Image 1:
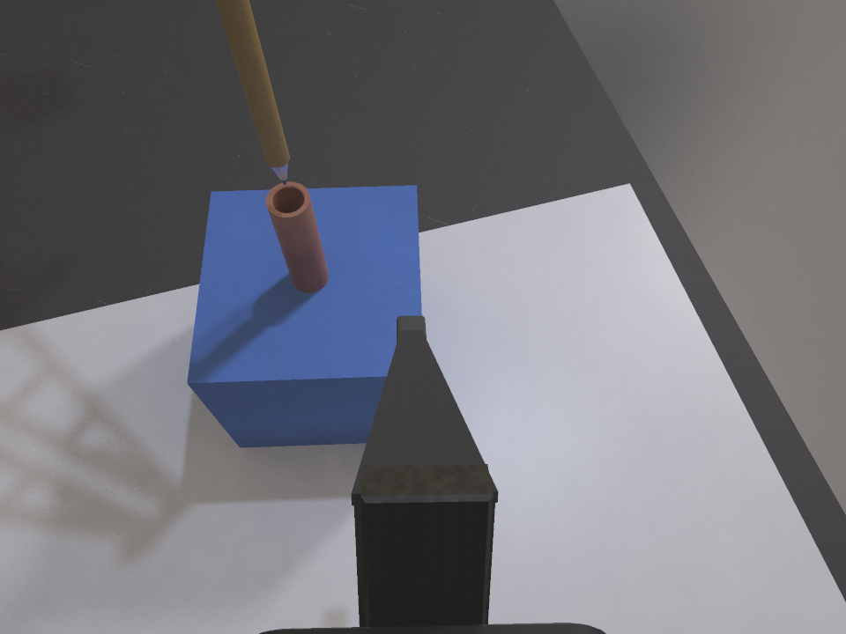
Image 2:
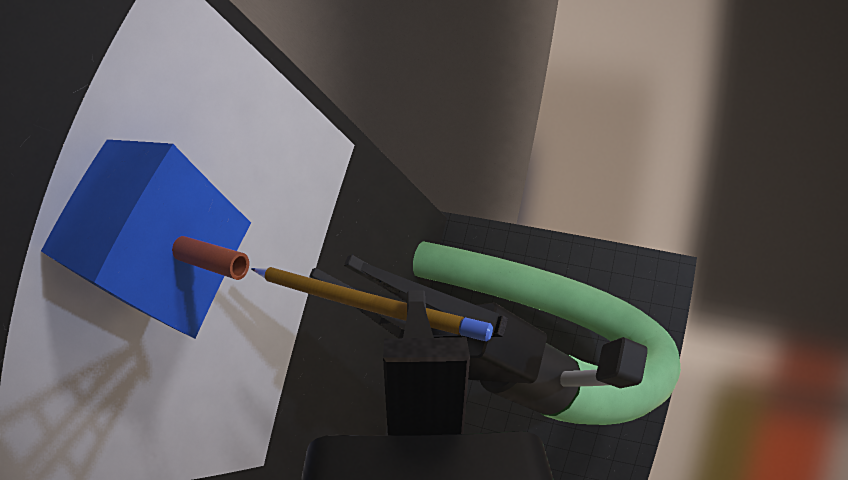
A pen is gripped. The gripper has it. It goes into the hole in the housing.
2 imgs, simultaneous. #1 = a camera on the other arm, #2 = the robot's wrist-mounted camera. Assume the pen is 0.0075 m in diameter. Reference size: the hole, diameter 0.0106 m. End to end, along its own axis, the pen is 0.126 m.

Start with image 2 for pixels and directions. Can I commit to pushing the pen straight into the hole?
Yes. It's lined up and straight, so push it straight in.
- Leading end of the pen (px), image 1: [285, 184]
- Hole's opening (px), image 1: [287, 199]
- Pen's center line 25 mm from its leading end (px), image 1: [269, 130]
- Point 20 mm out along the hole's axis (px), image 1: [276, 159]
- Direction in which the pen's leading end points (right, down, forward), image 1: [0.00, 0.46, 0.89]
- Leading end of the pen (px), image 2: [251, 268]
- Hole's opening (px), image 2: [239, 266]
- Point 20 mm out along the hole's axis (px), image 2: [267, 274]
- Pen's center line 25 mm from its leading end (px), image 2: [288, 279]
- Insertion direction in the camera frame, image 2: [-0.91, -0.18, 0.37]
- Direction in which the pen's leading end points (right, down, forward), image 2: [-0.91, -0.18, 0.37]
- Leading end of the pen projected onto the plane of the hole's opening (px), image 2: [240, 265]
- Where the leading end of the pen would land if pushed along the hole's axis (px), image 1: [289, 199]
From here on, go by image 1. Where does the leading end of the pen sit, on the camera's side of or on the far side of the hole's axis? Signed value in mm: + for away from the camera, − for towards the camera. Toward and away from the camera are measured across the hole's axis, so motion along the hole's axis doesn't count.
-0.3
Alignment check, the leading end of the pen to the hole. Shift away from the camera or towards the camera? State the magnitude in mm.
0.3 mm away
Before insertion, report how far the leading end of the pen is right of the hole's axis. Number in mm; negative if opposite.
+0.5
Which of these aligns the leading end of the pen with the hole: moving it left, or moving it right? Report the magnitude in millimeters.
0.5 mm left
